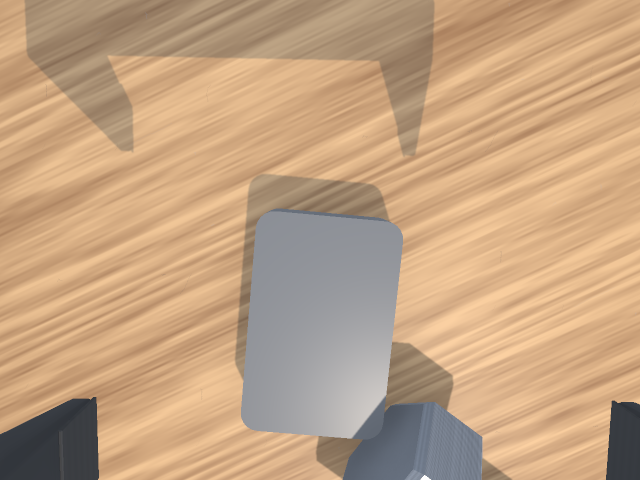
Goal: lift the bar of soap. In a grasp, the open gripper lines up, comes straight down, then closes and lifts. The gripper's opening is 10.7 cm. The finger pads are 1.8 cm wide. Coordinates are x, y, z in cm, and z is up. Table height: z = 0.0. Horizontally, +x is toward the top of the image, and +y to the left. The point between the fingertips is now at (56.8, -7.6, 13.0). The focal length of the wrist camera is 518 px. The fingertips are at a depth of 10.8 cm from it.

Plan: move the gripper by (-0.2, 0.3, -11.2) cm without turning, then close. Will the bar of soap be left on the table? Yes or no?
No

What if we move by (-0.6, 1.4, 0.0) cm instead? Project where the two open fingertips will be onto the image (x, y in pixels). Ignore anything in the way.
(30, 467) and (540, 469)

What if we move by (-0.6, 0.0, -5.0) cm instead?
(165, 378) and (515, 381)

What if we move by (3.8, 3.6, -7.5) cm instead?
(76, 226) and (387, 230)

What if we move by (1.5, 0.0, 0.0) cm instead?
(94, 369) and (612, 373)

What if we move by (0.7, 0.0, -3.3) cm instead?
(146, 353) and (541, 356)

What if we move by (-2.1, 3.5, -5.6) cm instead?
(62, 418) and (397, 420)

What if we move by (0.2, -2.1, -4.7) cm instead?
(232, 353) and (587, 356)
